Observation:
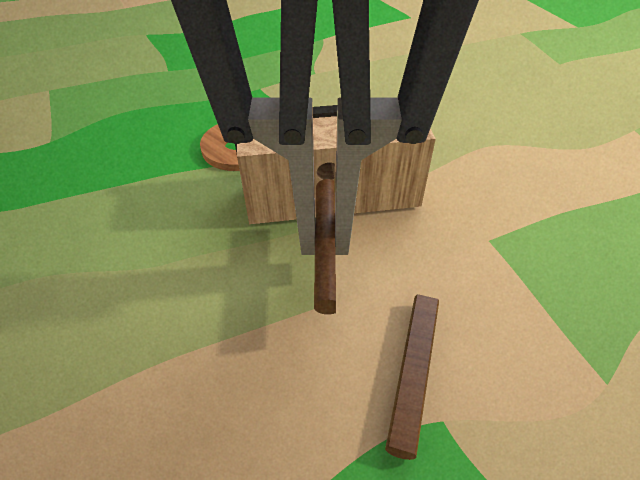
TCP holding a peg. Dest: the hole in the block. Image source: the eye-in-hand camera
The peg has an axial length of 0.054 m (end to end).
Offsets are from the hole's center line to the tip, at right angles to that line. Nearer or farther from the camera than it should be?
farther

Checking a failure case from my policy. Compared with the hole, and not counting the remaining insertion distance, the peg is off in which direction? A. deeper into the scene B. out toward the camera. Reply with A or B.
A

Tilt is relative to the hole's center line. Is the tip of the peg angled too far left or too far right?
Too far right
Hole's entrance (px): [328, 171]
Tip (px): [327, 187]
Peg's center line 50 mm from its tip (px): [327, 296]
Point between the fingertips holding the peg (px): [324, 243]
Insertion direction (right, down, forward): [-0.14, -0.73, 0.67]
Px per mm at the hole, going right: 2.6
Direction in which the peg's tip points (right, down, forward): [0.00, -0.76, 0.64]
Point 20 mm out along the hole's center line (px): [336, 207]
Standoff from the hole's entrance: 5.0 mm
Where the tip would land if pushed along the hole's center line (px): [325, 179]
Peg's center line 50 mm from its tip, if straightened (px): [350, 291]
